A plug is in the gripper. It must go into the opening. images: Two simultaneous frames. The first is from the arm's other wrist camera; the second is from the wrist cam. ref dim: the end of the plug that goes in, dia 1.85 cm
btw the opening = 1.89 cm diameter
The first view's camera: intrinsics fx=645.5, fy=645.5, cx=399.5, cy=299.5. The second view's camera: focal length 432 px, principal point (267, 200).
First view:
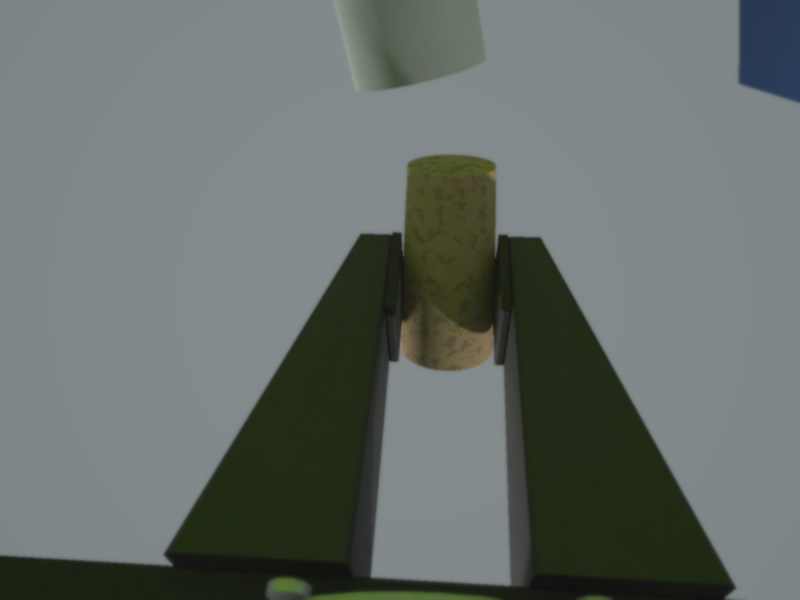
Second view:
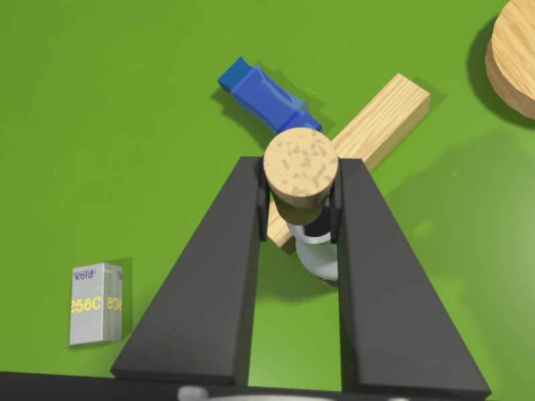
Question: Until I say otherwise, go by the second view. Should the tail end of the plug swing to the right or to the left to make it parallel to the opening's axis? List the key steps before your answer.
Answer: Tip at (299, 202)
30 mm back along its center line: (300, 173)
If it were straight, that would be at (278, 172)
The difference has a component of 21.6 px to the right
At about 3.4 px/mm, that's 21.6 / 3.4 = 6.4 mm
Its tail end leans asin(6.4 / 30) = 12° that way, so its tip points to the left
=> left
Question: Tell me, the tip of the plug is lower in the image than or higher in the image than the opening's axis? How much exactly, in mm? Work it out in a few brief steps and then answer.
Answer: Tip at (299, 202), opening at (314, 213)
Gap along the axis ≈ 17.2 mm
Pushed straight in, it lands at (308, 215)
Its miss has a component of 1.4 px toward the bottom of the picture
Scale that way ≈ 2.47 px/mm
Offset = 1.4 / 2.47 = 0.6 mm
=> lower, 0.6 mm
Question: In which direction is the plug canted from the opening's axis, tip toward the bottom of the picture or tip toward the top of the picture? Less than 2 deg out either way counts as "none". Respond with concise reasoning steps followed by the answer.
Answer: Tip at (299, 202)
30 mm back along its center line: (300, 173)
If it were straight, that would be at (278, 172)
The difference has a component of 2.2 px toward the bottom of the picture
At about 3.24 px/mm, that's 2.2 / 3.24 = 0.7 mm
Its tail end leans asin(0.7 / 30) = 1° that way, so its tip points toward the top of the picture
=> none
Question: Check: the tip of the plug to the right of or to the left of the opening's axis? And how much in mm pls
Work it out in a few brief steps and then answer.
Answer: Tip at (299, 202), opening at (314, 213)
Gap along the axis ≈ 17.2 mm
Pushed straight in, it lands at (308, 215)
Its miss has a component of 6.3 px to the left
Scale that way ≈ 2.55 px/mm
Offset = 6.3 / 2.55 = 2.5 mm
=> left, 2.5 mm
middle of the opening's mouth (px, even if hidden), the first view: (420, 73)
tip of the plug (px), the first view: (451, 165)
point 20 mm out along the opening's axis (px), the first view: (441, 180)
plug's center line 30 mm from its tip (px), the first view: (447, 307)
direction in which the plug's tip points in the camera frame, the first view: [-0.01, -0.90, -0.44]
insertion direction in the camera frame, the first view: [-0.22, -0.88, -0.43]
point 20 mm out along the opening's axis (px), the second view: (304, 198)
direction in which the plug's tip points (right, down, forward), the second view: [0.06, 0.28, 0.96]
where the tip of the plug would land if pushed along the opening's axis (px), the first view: (433, 70)
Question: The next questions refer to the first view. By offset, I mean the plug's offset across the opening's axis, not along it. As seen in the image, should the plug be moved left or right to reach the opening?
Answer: Left
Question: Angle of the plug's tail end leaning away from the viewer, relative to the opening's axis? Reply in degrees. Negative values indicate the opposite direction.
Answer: 0
